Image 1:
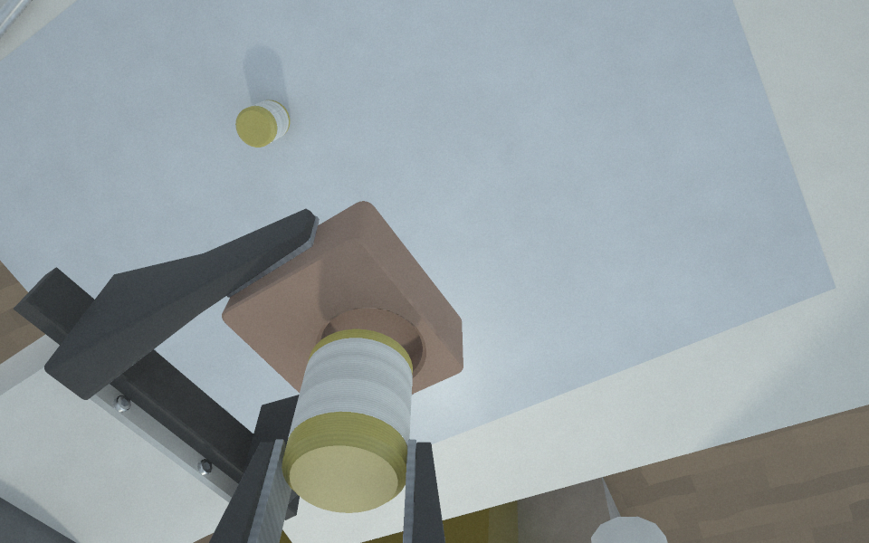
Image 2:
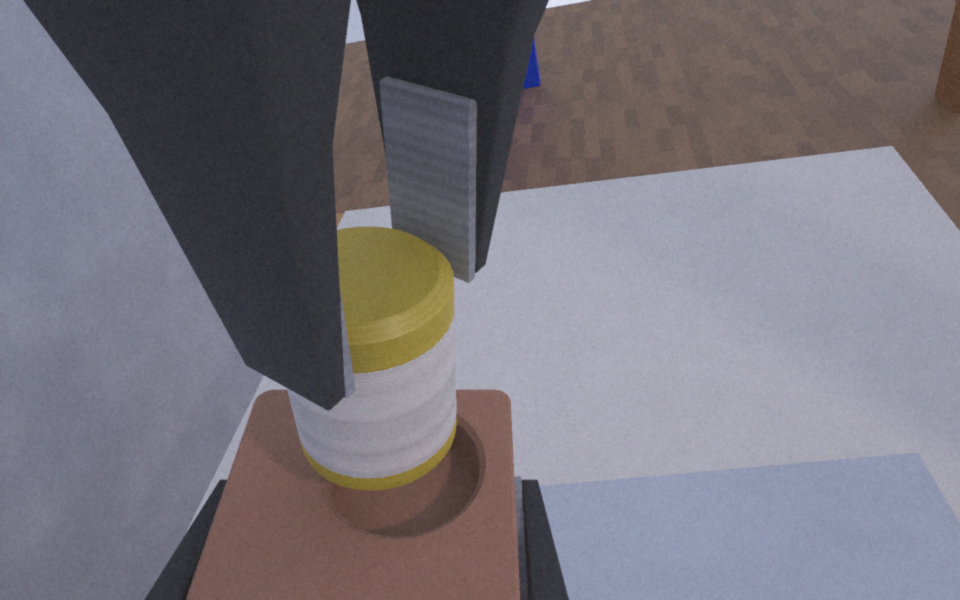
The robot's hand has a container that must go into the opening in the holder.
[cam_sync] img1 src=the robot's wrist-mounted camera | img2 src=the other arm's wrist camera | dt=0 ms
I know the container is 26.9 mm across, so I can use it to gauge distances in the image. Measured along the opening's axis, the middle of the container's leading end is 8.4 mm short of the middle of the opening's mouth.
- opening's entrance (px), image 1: (371, 351)
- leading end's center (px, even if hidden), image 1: (361, 363)
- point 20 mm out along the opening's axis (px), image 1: (362, 405)
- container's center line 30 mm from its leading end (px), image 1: (347, 458)
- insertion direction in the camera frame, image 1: [0.02, -0.56, 0.83]
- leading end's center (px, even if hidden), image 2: (380, 432)
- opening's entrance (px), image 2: (403, 463)
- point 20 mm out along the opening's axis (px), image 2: (394, 389)
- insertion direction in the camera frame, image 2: [0.00, 0.77, 0.64]
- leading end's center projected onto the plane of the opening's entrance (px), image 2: (384, 461)
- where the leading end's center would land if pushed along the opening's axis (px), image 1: (365, 342)

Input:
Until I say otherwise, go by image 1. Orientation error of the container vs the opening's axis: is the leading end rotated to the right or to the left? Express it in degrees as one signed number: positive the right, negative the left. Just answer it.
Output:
-1

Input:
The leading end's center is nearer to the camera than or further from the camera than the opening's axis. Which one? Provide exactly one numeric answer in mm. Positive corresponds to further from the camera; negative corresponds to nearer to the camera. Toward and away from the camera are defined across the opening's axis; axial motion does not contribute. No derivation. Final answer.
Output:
-2.9

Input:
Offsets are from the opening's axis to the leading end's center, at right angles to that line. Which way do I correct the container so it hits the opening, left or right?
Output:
right

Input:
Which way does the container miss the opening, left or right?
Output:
left

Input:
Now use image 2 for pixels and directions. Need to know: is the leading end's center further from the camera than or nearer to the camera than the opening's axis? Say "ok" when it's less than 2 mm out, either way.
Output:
ok

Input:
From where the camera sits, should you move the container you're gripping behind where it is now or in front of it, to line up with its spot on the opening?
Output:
In front
